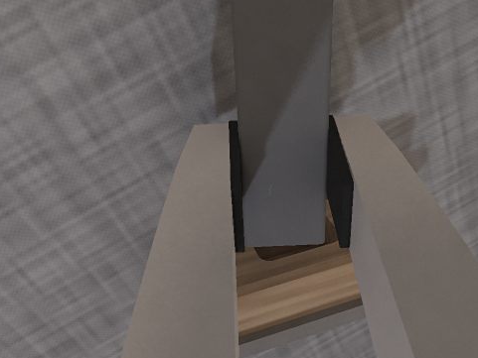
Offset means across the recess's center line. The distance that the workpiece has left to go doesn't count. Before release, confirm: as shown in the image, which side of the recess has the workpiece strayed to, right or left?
Left
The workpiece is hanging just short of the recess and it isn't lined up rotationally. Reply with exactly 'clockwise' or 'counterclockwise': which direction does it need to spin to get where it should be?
counterclockwise
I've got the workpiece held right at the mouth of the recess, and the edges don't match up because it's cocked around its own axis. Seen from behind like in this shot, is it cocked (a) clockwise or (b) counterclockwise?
a
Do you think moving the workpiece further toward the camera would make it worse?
Yes
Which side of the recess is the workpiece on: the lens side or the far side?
the lens side
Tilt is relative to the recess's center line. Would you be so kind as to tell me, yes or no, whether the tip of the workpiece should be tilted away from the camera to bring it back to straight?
Yes
